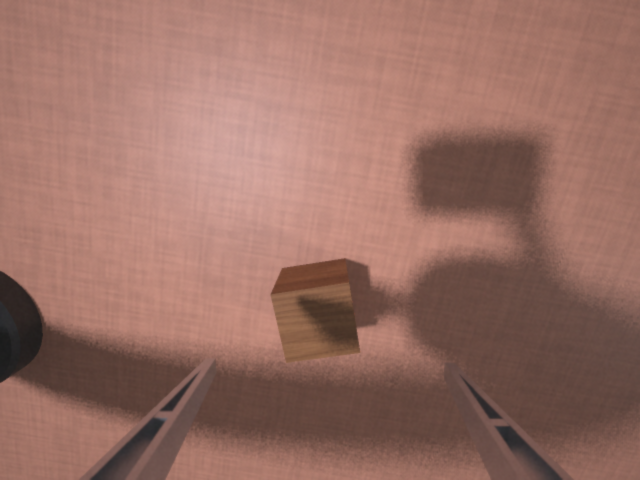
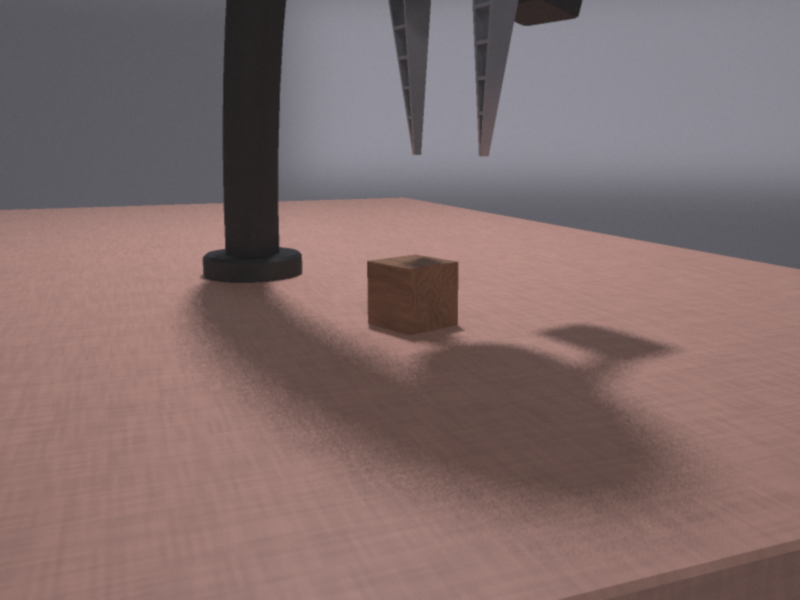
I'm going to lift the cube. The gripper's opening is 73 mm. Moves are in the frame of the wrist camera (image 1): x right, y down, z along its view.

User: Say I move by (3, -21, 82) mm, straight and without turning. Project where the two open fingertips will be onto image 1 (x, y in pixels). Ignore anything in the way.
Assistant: (266, 273) and (392, 275)

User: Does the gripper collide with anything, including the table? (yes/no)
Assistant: no
